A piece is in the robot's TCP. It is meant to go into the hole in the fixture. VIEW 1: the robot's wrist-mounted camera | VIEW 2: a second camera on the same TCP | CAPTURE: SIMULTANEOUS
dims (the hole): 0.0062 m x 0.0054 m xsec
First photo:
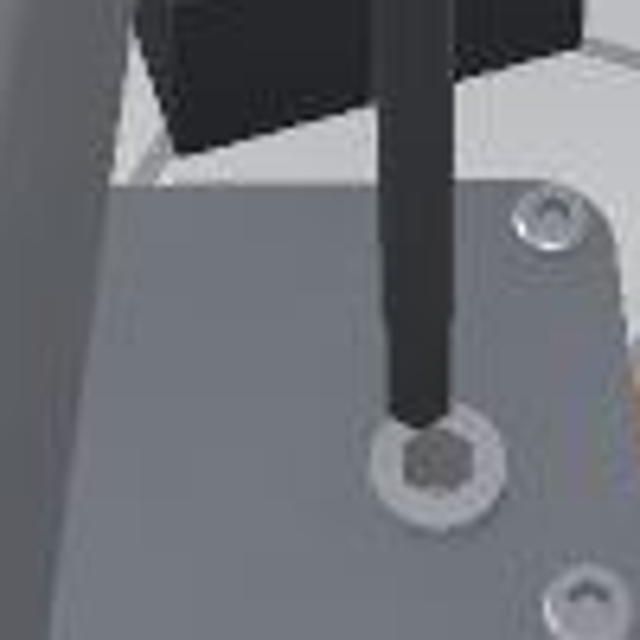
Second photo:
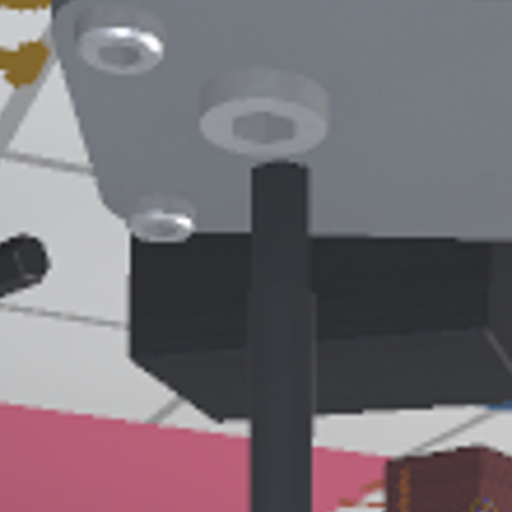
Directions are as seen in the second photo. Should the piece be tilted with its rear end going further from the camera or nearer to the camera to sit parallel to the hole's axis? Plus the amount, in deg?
0 deg
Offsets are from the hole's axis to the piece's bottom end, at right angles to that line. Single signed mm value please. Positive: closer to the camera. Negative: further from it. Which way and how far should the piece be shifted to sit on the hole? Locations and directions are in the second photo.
3.5
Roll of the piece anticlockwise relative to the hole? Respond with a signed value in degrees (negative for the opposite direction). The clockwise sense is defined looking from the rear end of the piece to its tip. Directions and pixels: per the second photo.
-1
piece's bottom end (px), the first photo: (418,402)
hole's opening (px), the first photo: (438,461)
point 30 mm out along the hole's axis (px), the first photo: (448,174)
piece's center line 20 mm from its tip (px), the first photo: (416,215)
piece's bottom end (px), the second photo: (280,171)
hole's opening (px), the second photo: (263,128)
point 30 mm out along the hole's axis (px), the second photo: (253,503)
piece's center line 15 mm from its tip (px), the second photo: (280,356)
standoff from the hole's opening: 1.9 mm
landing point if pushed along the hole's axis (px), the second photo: (281,147)
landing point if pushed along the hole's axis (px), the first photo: (418,419)
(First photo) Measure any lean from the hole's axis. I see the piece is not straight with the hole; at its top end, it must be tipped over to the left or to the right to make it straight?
It must be tipped to the right.
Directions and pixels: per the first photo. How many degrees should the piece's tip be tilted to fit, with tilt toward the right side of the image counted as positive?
-2°
